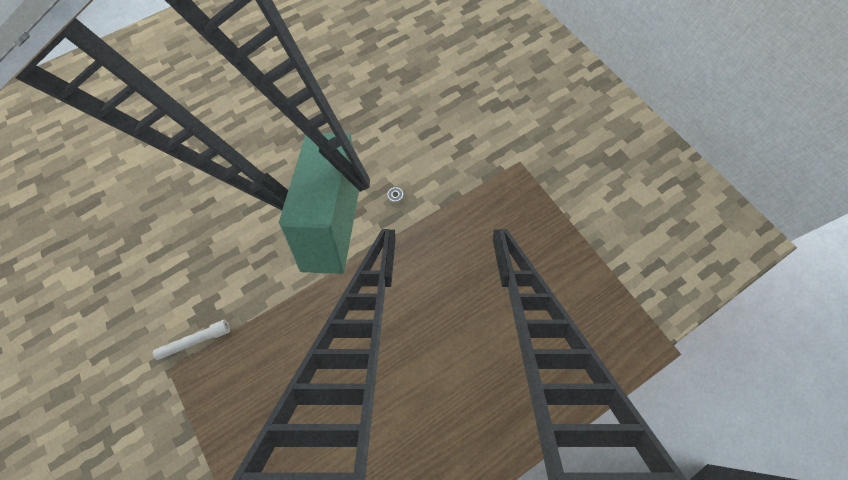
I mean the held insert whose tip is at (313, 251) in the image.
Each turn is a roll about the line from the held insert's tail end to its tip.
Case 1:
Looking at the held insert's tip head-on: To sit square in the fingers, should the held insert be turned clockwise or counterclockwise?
Counterclockwise
